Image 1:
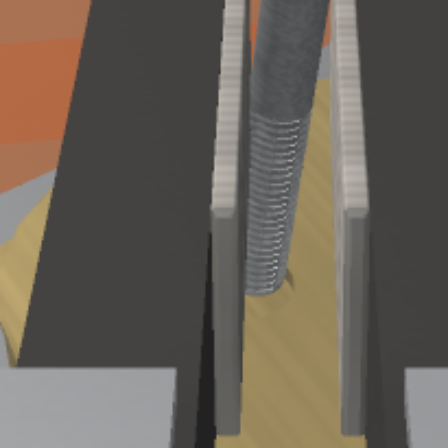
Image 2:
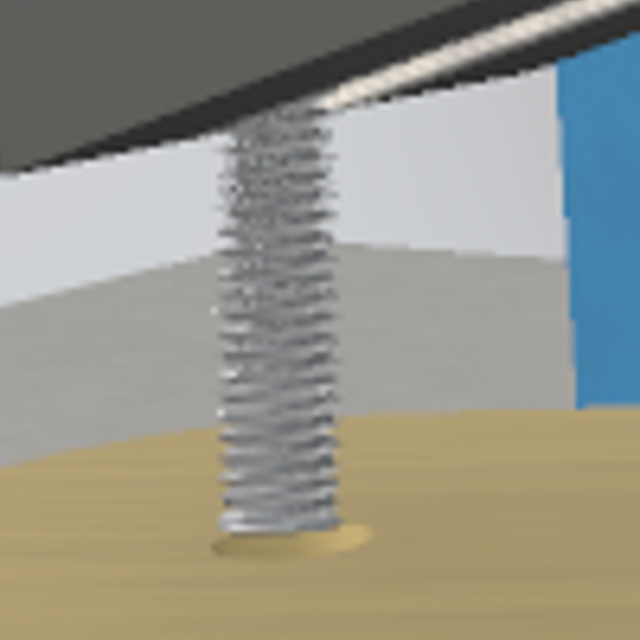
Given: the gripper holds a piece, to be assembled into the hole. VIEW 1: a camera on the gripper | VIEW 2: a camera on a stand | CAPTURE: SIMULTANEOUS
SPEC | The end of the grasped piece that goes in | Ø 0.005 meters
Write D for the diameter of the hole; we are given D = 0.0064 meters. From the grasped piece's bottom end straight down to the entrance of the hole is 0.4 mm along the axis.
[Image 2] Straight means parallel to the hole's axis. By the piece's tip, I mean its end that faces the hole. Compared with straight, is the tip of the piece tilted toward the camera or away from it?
The tip is tilted 6° toward the camera.
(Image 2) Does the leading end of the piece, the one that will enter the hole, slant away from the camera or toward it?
toward
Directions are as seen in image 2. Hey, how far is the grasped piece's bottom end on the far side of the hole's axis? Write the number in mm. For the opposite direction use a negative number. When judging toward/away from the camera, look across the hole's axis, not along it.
1
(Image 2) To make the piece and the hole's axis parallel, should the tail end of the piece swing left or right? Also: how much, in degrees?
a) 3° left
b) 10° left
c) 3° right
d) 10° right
a
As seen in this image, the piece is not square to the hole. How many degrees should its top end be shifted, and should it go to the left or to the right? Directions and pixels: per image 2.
3 degrees, to the left
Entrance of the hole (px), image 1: [254, 285]
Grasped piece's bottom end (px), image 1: [254, 275]
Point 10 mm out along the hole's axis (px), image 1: [252, 203]
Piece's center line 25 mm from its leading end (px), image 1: [289, 41]
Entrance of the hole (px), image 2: [292, 541]
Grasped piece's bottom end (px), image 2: [280, 528]
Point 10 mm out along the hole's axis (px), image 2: [276, 287]
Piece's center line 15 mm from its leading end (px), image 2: [276, 143]
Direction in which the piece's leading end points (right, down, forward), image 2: [0.02, 1.00, -0.09]
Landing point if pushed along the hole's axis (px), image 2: [281, 539]
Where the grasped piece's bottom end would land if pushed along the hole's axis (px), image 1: [254, 278]
